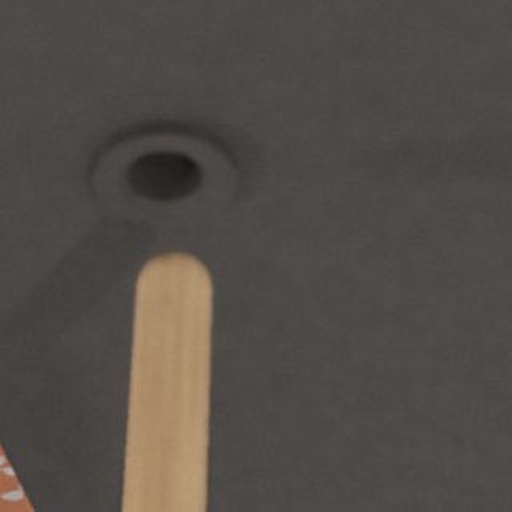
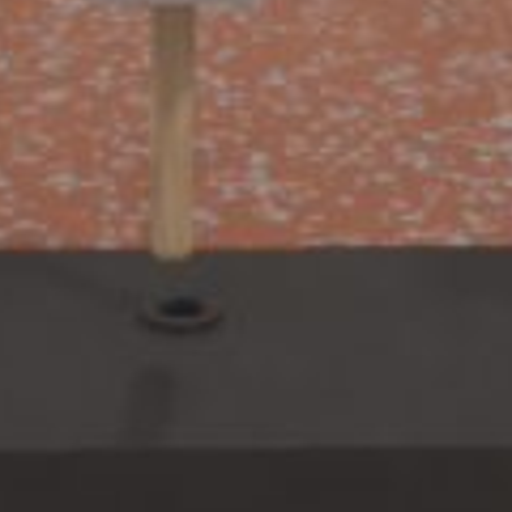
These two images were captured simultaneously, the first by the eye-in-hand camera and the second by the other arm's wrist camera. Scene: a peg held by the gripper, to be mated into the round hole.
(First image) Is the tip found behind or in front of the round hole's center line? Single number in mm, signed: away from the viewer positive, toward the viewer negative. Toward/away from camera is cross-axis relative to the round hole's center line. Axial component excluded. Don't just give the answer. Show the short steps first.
The first image: tip at (175, 260), round hole at (164, 182)
The second image: tip at (171, 260), round hole at (181, 306)
Let g be the gap along the axis, d the offset away from the first image's camera, and s the offset to the right in the first image
s ≈ 0.8 mm
In the first image it looks 5.2 mm out along the axis: 0.76 g + 0.65 d = 5.2
In the second image it looks -1.1 mm across the axis (right is positive): -0.98 d - 0.2 s = -1.1
Solving: g = 6.0 mm, d = 1.0 mm
So: 1.0
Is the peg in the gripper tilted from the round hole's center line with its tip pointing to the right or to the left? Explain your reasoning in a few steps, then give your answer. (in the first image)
Tip at (175, 260)
10 mm back along its center line: (169, 387)
If it were straight, that would be at (175, 388)
The difference has a component of 5.5 px to the left
At about 16.06 px/mm, that's 5.5 / 16.06 = 0.3 mm
Its rear end leans asin(0.3 / 10) = 2° that way, so its tip points to the right
So: right
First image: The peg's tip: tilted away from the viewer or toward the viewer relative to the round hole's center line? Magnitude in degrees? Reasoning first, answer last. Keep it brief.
Tip at (175, 260)
10 mm back along its center line: (169, 387)
If it were straight, that would be at (175, 388)
The difference has a component of 0.2 px toward the viewer
At about 9.04 px/mm, that's 0.2 / 9.04 = 0.0 mm
Its rear end leans asin(0.0 / 10) = 0° that way
So: 0°
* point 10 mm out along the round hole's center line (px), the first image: (163, 300)
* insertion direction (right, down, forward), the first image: [-0.04, -0.72, 0.69]
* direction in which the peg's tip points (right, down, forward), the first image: [0.00, -0.72, 0.69]
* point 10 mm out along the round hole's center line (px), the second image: (180, 227)
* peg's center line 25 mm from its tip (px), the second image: (172, 51)
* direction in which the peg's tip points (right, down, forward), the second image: [-0.02, 0.94, 0.35]
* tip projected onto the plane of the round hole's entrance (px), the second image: (171, 308)
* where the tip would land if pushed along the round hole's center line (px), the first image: (175, 191)
